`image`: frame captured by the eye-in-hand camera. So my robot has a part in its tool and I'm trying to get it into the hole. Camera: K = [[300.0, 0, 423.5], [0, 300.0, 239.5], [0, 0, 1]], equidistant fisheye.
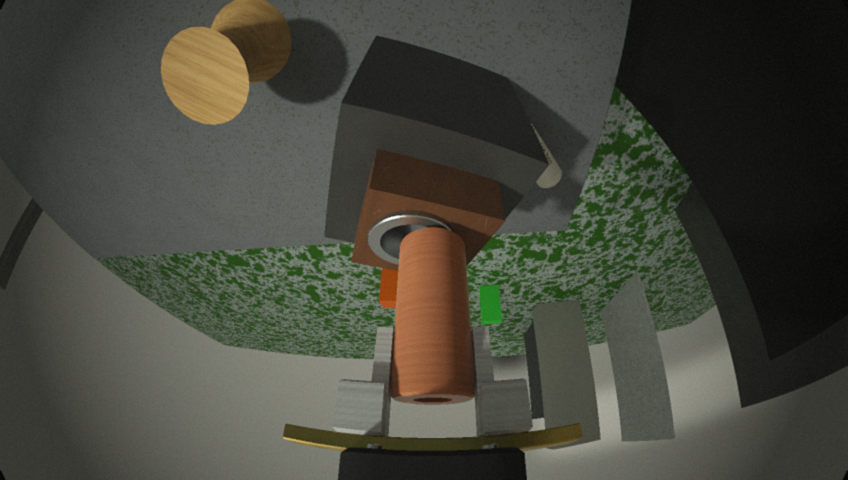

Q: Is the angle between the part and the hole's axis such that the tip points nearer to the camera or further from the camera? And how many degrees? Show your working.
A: Tip at [432, 248]
50 mm back along its center line: [432, 346]
If it were straight, that would be at [432, 348]
The difference has a component of 1.6 px nearer to the camera
At about 0.62 px/mm, that's 1.6 / 0.62 = 2.6 mm
Its back end leans asin(2.6 / 50) = 3° that way, so its tip points further from the camera
=> further, 3 degrees
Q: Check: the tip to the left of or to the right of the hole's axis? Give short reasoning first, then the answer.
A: Tip at [432, 248], hole at [411, 244]
Gap along the axis ≈ 3.8 mm
Pushed straight in, it lands at [432, 242]
Its miss has a component of 20.7 px to the right
Scale that way ≈ 1.99 px/mm
Offset = 20.7 / 1.99 = 10.4 mm
=> right
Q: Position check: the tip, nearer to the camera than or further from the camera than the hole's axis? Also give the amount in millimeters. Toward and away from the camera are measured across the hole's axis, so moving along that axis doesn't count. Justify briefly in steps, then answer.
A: Tip at [432, 248], hole at [411, 244]
Gap along the axis ≈ 3.8 mm
Pushed straight in, it lands at [432, 242]
Its miss has a component of 2.2 px nearer to the camera
Scale that way ≈ 1.14 px/mm
Offset = 2.2 / 1.14 = 1.9 mm
=> nearer, 1.9 mm
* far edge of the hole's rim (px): [412, 261]
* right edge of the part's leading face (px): [464, 249]
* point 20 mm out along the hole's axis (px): [410, 279]
